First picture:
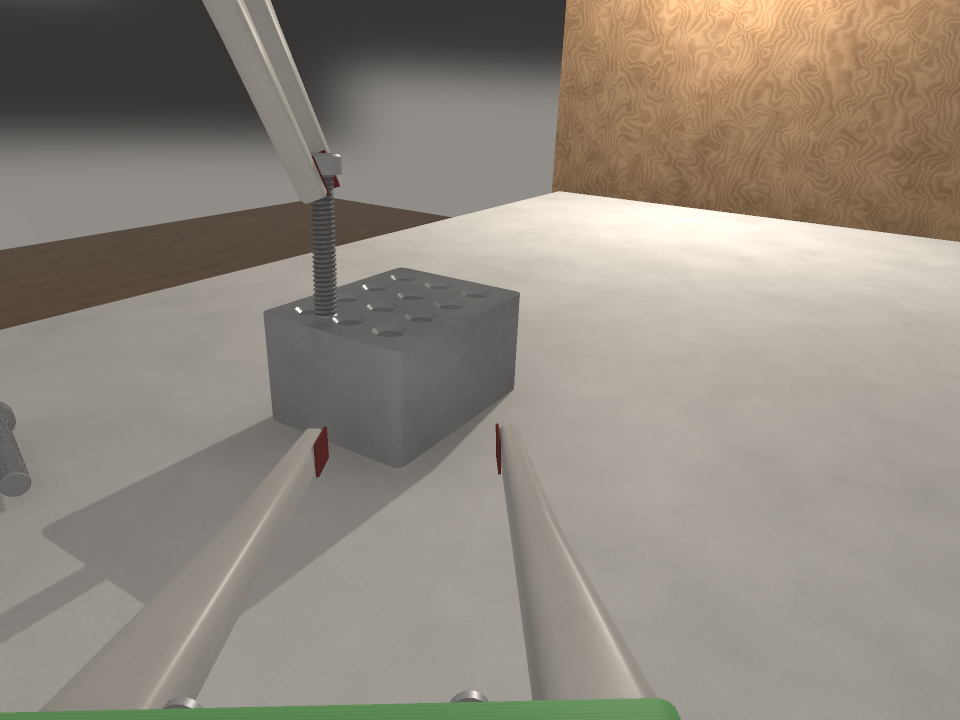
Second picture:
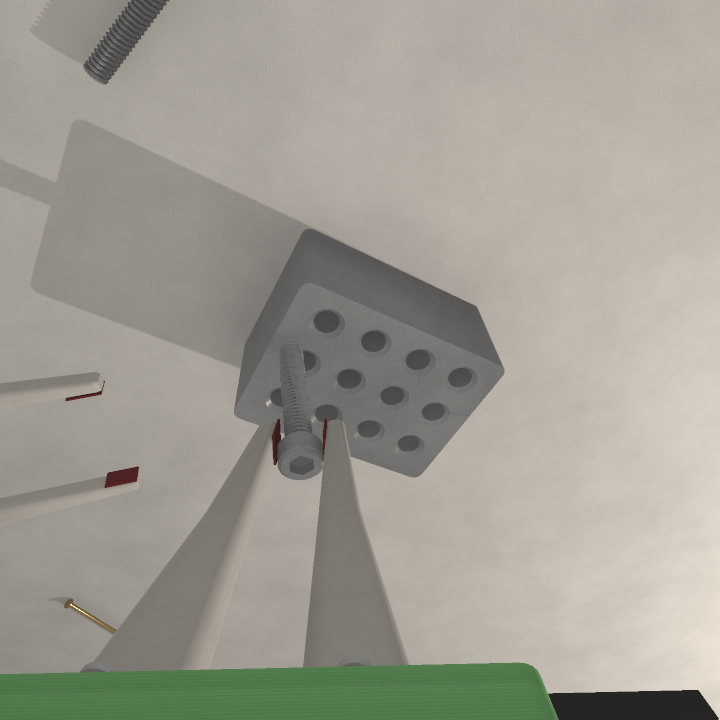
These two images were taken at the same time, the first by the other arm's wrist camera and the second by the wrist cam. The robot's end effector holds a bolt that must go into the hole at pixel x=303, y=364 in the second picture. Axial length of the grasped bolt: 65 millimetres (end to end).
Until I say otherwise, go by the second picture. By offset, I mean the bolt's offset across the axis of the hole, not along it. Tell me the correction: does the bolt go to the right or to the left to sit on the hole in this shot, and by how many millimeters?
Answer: To the right, 5 millimeters
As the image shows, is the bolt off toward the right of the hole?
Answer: No
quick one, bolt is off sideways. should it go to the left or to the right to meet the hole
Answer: to the right
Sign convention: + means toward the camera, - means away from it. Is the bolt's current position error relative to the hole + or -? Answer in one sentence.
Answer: The error is +.
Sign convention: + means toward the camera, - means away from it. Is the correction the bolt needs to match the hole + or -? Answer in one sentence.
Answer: The correction is -.
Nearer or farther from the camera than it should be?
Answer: nearer
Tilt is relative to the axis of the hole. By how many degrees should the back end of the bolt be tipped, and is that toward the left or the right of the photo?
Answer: 4.8°, toward the left.
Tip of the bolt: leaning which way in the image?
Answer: Left
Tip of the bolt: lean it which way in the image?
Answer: Right
